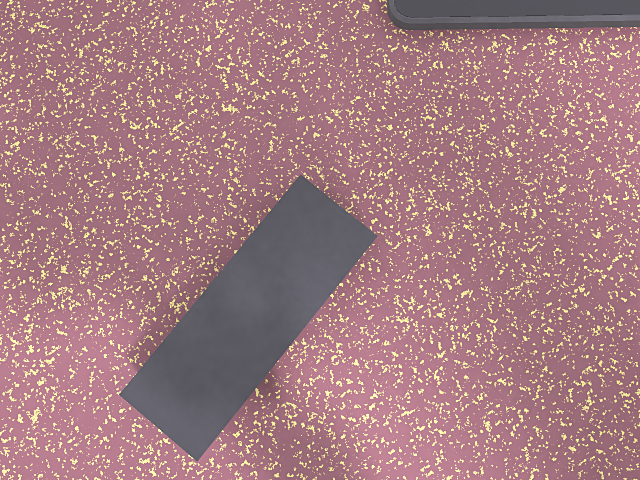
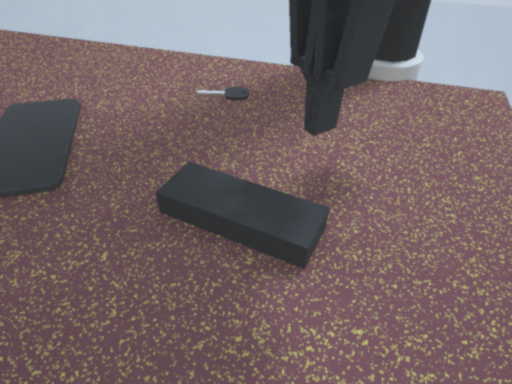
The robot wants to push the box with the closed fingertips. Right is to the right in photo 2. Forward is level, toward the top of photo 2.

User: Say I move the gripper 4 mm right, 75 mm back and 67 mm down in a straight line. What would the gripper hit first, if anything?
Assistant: The box
